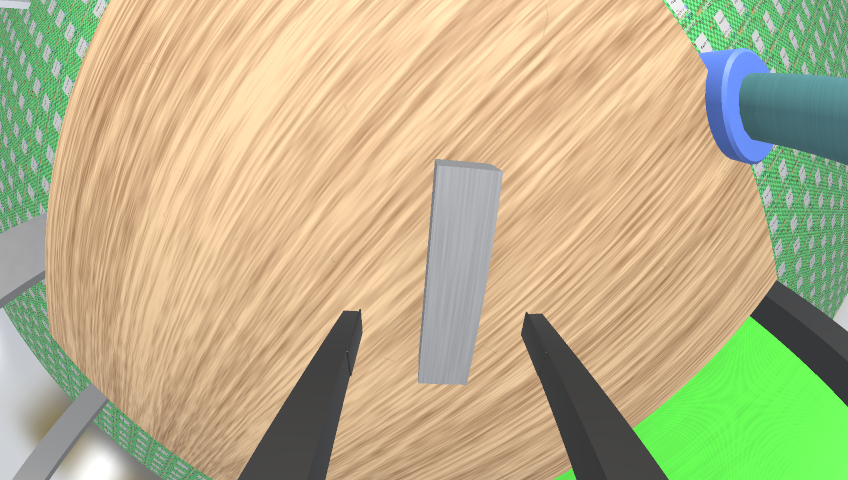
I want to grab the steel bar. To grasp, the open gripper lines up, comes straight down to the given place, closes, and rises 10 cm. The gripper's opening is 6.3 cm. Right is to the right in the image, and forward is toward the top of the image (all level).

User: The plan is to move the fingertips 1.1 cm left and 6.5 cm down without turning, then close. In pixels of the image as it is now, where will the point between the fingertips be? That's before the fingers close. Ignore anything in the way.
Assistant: (418, 256)

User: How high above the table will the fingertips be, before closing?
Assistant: 1.4 cm

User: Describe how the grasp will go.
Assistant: A finger hits the steel bar on the way in.

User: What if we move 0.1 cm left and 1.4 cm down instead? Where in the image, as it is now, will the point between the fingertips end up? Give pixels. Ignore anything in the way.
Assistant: (440, 305)

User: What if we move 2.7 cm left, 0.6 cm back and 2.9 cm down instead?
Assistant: (382, 297)

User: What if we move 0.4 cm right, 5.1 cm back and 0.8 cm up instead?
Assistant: (448, 422)

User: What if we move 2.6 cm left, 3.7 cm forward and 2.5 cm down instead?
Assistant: (378, 211)

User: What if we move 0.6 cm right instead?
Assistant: (458, 323)

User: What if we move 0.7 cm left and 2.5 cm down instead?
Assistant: (425, 291)

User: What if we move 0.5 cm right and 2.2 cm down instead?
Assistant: (452, 294)

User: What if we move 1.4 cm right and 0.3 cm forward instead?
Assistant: (480, 316)
